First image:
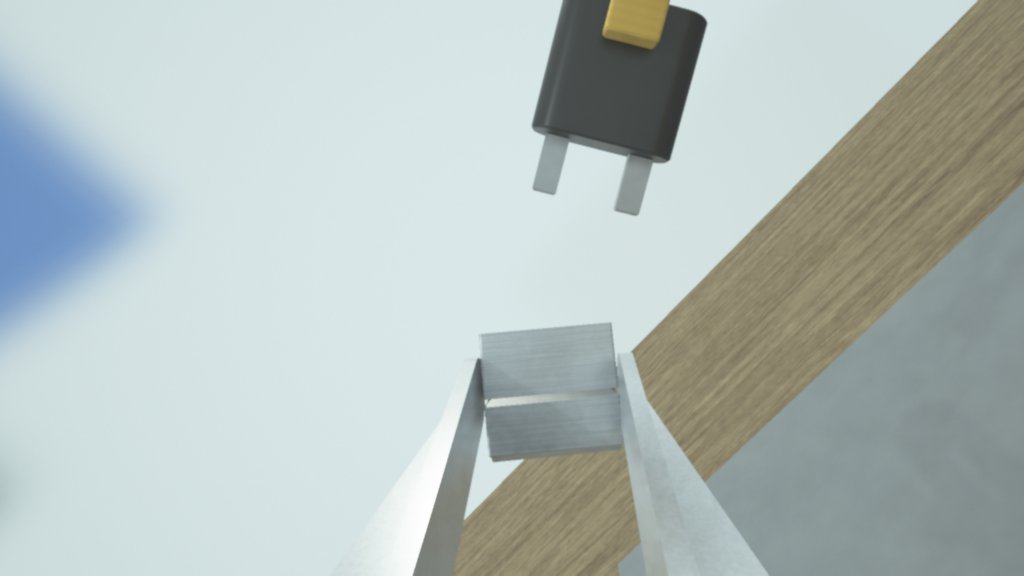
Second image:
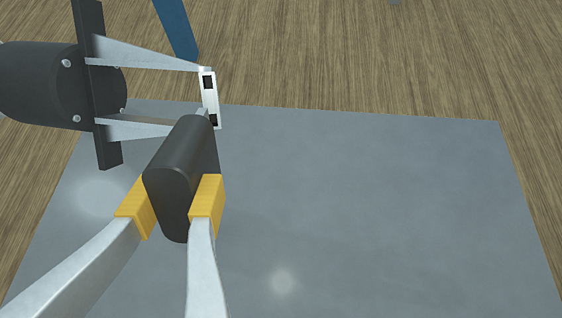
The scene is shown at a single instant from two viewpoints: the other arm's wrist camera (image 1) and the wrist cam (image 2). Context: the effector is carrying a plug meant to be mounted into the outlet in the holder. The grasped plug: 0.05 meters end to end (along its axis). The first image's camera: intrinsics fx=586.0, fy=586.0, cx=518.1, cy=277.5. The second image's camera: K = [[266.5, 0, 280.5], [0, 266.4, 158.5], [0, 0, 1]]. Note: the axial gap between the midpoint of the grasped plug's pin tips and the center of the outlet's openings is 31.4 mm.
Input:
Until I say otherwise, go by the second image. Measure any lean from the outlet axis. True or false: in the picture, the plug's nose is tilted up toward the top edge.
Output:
True

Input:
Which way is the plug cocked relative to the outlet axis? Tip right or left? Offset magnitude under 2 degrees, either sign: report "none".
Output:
Right

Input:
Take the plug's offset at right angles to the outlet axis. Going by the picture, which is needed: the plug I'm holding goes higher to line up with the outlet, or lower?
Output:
higher

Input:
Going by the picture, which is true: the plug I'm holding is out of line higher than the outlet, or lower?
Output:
lower
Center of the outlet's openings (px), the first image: x=544, y=328
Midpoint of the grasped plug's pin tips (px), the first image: x=584, y=203
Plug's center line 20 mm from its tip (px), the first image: x=604, y=127
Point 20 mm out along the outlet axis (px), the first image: x=537, y=251
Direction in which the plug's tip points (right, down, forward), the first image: [-0.24, 0.96, 0.10]
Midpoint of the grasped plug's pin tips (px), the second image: x=208, y=134
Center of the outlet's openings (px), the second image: x=210, y=101
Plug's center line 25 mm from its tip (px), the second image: x=194, y=164
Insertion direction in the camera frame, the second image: [-0.21, -0.27, 0.94]
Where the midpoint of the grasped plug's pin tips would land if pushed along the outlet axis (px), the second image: x=211, y=124
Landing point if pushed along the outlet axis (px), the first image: x=596, y=323
